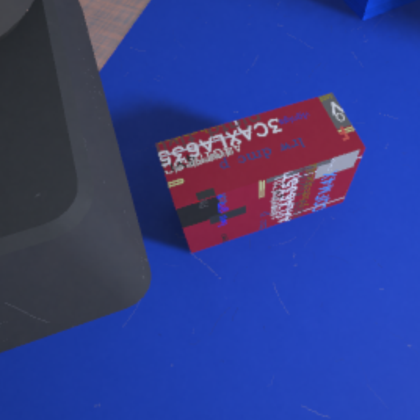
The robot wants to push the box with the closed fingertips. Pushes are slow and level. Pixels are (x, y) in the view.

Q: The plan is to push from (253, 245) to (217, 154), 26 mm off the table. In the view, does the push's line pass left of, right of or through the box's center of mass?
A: Left of it

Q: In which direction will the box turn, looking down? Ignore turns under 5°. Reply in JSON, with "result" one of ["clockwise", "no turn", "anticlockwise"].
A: {"result": "clockwise"}
